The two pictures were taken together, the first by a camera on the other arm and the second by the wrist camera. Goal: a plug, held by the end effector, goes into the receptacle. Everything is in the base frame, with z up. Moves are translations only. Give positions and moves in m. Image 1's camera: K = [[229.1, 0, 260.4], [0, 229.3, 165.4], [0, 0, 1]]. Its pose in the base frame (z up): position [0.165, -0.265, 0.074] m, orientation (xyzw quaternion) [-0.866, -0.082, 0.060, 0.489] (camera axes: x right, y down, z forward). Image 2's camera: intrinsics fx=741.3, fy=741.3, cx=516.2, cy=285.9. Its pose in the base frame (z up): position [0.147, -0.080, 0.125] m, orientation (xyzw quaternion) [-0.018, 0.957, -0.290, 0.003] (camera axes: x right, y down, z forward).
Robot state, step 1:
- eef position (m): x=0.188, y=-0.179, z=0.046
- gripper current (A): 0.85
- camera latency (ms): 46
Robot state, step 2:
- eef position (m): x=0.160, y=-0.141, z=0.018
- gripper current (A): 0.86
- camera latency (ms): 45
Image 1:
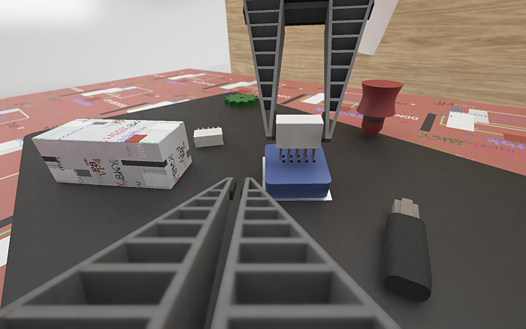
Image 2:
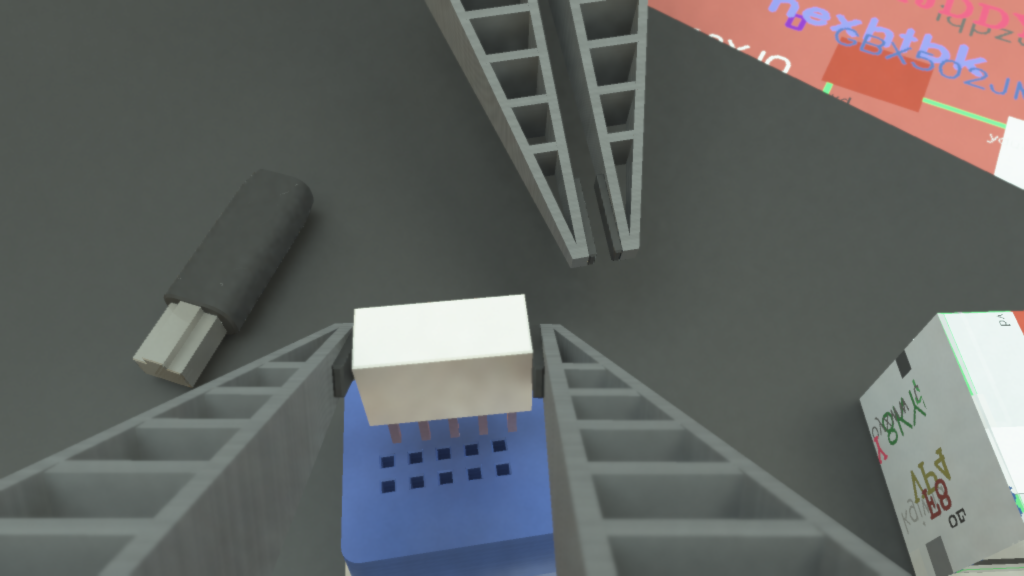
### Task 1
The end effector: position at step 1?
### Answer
x=0.188, y=-0.179, z=0.046
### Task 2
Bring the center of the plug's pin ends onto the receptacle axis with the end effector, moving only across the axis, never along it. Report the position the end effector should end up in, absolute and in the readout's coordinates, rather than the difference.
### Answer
x=0.162, y=-0.136, z=0.019
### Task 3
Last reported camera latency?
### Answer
45 ms
